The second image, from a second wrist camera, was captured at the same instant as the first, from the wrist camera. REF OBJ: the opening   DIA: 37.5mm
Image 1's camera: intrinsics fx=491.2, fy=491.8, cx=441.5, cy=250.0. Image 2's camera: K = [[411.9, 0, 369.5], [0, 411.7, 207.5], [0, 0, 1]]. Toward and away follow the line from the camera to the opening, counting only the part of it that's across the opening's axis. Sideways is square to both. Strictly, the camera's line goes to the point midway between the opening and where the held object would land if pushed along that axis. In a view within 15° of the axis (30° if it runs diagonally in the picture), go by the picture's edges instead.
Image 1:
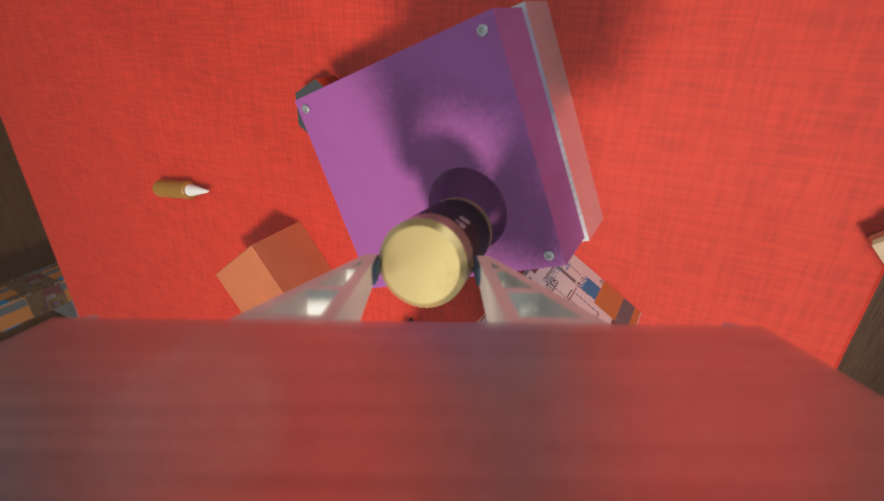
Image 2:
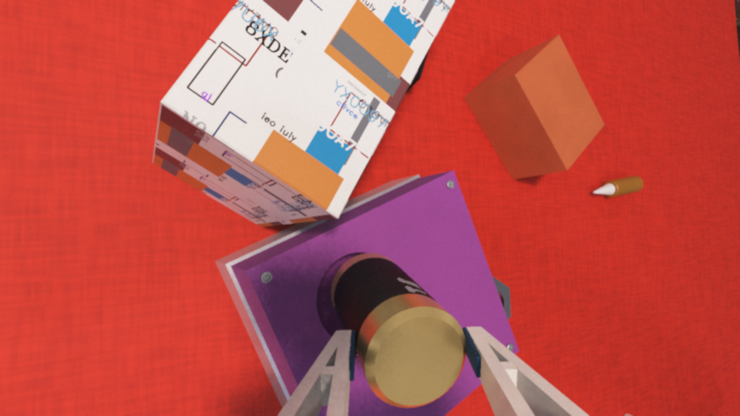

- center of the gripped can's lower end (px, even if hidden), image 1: [458, 231]
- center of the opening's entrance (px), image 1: [466, 210]
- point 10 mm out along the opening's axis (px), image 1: [455, 218]
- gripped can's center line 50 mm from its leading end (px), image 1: [425, 260]
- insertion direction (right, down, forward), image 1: [0.48, -0.40, 0.78]
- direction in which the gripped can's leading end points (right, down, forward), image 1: [0.24, -0.22, 0.94]
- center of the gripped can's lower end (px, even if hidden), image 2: [366, 287]
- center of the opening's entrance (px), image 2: [358, 297]
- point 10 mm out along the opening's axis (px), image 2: [370, 300]
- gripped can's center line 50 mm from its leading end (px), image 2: [412, 350]
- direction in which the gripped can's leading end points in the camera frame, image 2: [-0.26, -0.16, 0.95]
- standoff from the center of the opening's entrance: 10.4 mm
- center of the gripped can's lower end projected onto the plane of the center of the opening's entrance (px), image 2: [354, 284]
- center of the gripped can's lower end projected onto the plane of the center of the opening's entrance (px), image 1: [469, 222]
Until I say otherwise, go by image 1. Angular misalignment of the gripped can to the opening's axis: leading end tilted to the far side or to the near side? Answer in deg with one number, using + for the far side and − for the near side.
19.2
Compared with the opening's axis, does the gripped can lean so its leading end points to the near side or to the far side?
far side
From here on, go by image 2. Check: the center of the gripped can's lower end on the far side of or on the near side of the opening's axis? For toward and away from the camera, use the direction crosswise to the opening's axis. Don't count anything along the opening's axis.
near side
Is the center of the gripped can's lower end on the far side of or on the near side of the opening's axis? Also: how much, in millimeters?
near side, 3.3 mm
